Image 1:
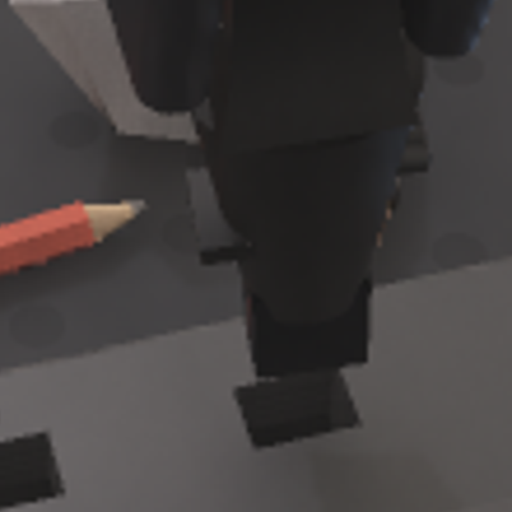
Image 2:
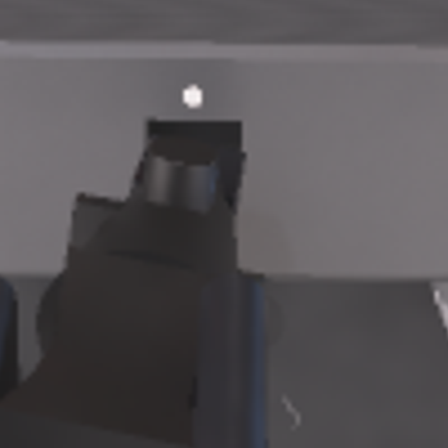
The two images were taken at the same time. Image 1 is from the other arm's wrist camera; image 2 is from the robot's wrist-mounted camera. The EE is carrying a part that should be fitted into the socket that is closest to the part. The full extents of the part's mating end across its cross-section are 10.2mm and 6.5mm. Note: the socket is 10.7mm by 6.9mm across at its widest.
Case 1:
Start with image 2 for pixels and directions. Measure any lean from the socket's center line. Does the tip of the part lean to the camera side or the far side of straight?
It leans to the far side, by 3°.
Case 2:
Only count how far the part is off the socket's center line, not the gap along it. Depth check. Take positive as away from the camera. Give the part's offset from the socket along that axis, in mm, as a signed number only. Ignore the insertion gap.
-1.6
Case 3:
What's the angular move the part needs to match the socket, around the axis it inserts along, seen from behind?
8 degrees counterclockwise
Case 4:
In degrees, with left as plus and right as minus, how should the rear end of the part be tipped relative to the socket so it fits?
-5°
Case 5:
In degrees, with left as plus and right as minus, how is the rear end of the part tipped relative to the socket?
+5°
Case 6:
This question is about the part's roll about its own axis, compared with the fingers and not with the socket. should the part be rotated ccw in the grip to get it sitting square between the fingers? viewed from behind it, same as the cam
yes
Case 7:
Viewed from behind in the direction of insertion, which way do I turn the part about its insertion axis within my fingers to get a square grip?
Anticlockwise
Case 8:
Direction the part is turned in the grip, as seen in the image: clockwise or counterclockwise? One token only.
clockwise
